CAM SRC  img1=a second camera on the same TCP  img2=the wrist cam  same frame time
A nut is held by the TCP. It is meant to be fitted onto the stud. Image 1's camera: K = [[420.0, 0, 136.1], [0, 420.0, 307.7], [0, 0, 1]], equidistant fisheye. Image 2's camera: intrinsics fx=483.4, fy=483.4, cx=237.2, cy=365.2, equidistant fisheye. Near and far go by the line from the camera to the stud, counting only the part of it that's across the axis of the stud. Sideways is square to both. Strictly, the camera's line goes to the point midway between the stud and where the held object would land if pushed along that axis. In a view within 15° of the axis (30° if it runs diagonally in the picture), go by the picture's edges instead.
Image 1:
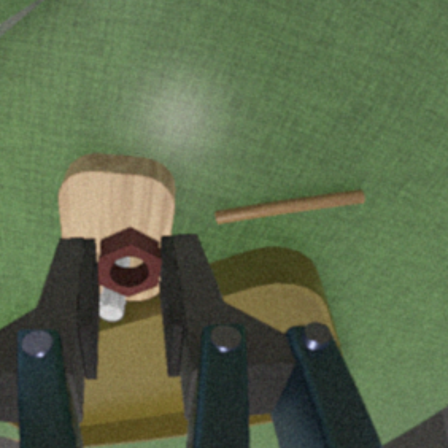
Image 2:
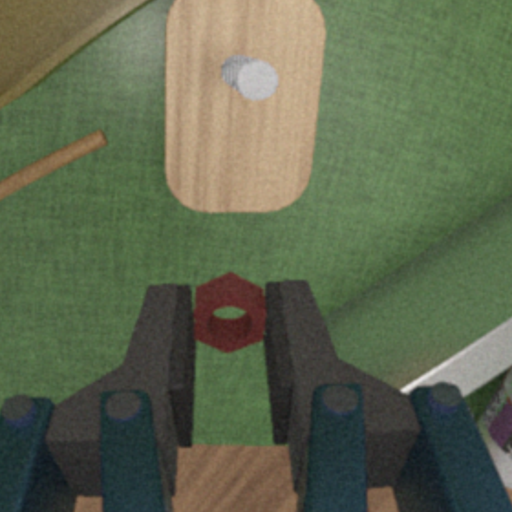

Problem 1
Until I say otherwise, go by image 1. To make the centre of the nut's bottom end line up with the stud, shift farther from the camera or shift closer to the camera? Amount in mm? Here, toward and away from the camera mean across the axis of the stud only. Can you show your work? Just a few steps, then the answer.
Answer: Image 1: leading end at [128, 252], stud at [110, 313]
Image 2: leading end at [228, 302], stud at [257, 80]
Let g be the gap along the axis, d the offset away from image 1's camera, and s the offset to the right in image 1
s ≈ 2.1 mm
In image 1 it looks -13.9 mm out along the axis: 0.8 g + 0.6 d - 0.01 s = -13.9
In image 2 it looks 39.0 mm across the axis (down is positive): -0.94 d + 0.34 s = 39.0
Solving: g = 13.2 mm, d = -40.7 mm
Answer: 40.7 mm farther
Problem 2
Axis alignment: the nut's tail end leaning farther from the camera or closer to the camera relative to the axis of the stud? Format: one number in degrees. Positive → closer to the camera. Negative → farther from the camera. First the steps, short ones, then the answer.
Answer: Leading end at [128, 252]
10 mm back along its center line: [129, 283]
If it were straight, that would be at [123, 286]
The difference has a component of 3.9 px closer to the camera
At about 3.2 px/mm, that's 3.9 / 3.2 = 1.2 mm
Its tail end leans asin(1.2 / 10) = 7° that way, so its leading end points farther from the camera
Answer: +7
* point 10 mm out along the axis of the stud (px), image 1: [106, 339]
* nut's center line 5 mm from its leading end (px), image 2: [229, 318]
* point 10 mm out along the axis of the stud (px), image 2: [269, 86]
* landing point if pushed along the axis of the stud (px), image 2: [220, 270]
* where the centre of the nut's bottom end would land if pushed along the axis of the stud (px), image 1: [134, 215]
